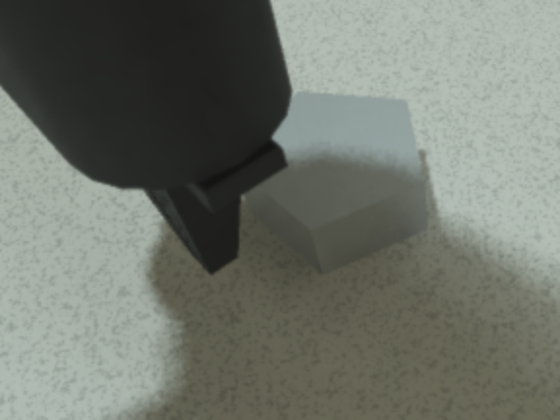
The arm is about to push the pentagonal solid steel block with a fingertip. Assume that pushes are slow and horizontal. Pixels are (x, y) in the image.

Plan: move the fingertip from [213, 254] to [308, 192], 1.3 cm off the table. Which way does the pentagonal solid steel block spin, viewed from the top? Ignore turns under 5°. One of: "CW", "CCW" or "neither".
neither
